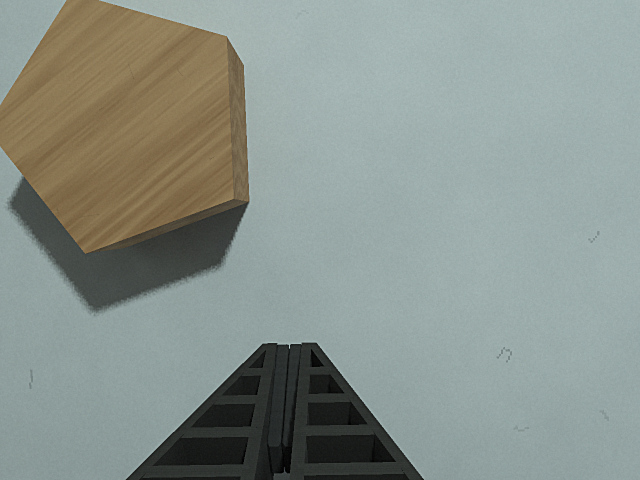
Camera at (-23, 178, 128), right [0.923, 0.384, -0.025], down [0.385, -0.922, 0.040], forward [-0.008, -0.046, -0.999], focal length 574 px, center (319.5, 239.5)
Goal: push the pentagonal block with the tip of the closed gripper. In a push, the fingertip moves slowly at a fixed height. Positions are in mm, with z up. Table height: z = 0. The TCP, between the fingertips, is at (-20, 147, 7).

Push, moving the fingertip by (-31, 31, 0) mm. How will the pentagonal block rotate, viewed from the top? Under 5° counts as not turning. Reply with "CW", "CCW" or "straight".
CCW

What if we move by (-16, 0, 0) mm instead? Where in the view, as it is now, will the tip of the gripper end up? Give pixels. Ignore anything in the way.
(221, 328)
